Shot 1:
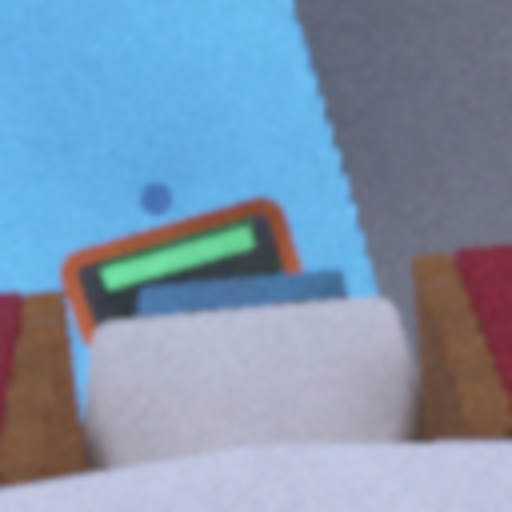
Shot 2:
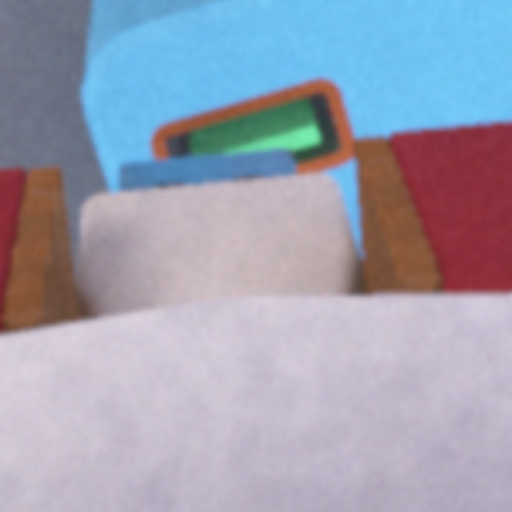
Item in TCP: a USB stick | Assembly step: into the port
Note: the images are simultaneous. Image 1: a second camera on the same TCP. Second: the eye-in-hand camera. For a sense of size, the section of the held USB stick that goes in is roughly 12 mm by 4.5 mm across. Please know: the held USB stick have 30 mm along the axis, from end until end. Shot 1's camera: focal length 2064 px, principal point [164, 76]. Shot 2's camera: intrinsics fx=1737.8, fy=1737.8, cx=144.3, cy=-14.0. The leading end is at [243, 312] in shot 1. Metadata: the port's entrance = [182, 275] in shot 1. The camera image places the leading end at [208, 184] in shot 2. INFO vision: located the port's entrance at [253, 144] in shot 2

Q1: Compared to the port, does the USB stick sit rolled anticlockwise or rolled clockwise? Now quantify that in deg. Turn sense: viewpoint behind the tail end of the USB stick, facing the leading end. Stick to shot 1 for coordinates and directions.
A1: Clockwise, 12°
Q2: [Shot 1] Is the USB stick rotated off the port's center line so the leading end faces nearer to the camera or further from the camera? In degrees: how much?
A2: 0°
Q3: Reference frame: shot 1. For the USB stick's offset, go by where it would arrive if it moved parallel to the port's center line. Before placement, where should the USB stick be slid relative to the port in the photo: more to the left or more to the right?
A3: It should be slid more to the left.
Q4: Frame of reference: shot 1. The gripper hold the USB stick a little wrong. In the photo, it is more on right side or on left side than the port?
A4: Right side
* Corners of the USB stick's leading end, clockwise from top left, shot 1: [138, 286], [342, 267], [348, 338], [146, 357]
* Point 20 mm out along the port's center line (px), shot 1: [185, 408]
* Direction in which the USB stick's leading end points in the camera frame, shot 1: [0.01, -0.25, 0.97]
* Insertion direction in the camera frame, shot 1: [0.00, -0.26, 0.97]
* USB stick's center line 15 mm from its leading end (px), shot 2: [218, 275]
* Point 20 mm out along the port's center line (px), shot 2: [272, 255]
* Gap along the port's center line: 7.1 mm
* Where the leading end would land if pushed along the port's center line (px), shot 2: [204, 148]
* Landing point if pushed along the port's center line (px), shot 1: [239, 270]
